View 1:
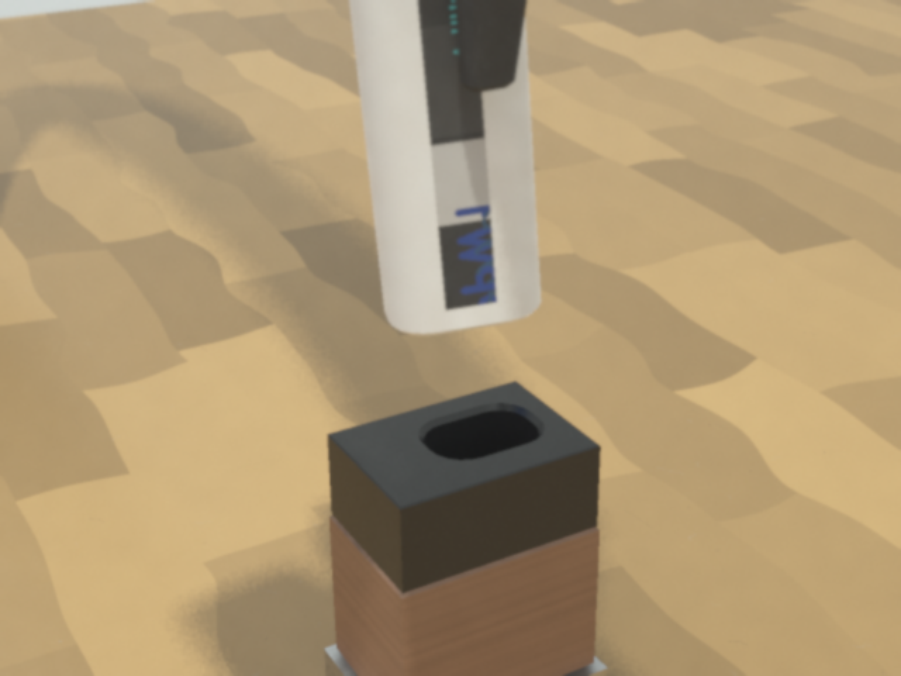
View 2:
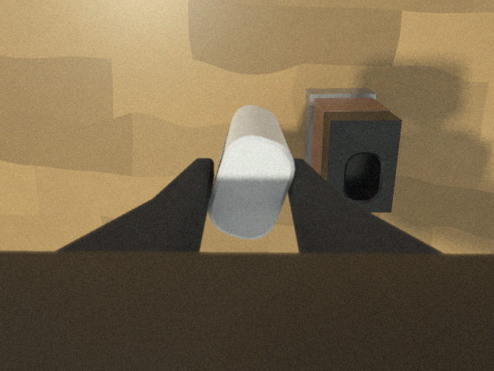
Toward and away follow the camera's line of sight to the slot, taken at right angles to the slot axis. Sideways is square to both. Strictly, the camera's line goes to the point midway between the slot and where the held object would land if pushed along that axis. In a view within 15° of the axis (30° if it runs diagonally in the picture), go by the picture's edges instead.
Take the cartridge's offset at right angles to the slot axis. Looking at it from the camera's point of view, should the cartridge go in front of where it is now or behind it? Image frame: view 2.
behind

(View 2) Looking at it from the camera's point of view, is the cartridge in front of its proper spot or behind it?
front

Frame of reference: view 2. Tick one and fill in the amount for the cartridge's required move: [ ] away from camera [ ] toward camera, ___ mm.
Away from camera, 66.4 mm

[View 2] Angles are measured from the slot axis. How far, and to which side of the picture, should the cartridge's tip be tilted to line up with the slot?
2° to the right

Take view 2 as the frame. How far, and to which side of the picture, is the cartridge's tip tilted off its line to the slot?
2° to the left

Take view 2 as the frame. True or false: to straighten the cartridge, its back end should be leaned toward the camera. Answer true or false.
false

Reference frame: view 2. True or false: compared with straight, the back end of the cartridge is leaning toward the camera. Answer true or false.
true

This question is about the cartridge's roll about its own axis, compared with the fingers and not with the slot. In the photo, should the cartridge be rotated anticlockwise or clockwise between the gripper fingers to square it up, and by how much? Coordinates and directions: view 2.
It should be rotated 18° anticlockwise between the fingers.

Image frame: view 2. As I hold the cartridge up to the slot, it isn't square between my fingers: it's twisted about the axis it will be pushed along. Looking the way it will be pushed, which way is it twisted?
Clockwise

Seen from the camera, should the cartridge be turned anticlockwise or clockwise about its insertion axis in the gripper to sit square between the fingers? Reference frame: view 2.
Anticlockwise

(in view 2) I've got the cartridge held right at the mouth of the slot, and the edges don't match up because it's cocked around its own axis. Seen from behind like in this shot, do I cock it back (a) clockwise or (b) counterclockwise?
b

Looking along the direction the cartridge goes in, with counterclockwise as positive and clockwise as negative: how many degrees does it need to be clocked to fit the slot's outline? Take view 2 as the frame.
19°

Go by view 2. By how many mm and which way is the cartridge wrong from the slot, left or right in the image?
41.5 mm left

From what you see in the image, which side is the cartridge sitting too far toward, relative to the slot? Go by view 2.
The left
